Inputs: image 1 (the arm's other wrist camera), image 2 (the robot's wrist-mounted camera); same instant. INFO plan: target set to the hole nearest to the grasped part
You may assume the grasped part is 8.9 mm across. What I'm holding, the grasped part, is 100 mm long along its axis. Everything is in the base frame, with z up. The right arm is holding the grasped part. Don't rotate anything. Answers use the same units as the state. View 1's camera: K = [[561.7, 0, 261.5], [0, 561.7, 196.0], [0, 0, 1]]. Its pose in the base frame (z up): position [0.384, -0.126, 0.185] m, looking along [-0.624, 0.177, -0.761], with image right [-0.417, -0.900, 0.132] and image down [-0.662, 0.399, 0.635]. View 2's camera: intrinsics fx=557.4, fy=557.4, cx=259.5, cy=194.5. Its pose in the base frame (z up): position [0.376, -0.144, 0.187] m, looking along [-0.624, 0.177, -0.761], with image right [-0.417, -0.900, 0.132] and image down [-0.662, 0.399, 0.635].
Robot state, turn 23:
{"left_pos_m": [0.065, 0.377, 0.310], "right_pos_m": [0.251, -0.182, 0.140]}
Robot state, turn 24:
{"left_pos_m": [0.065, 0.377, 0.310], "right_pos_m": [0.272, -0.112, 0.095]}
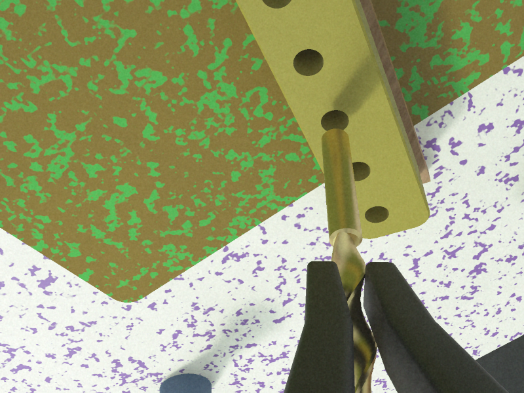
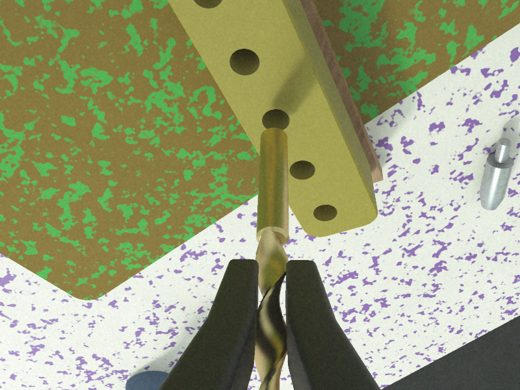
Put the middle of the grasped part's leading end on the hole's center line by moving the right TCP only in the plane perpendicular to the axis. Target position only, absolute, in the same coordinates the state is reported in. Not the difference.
[0.272, -0.113, 0.095]
